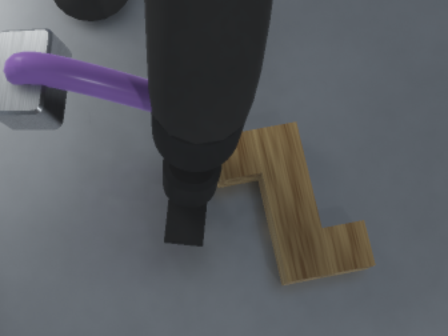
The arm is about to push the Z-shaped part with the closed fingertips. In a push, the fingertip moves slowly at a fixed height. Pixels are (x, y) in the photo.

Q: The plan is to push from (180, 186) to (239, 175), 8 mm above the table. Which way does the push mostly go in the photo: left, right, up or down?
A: right

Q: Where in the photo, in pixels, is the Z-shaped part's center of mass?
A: (289, 203)

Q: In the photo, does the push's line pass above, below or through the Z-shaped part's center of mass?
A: Above it

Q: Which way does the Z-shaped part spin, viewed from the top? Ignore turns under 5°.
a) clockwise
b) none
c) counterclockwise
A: a
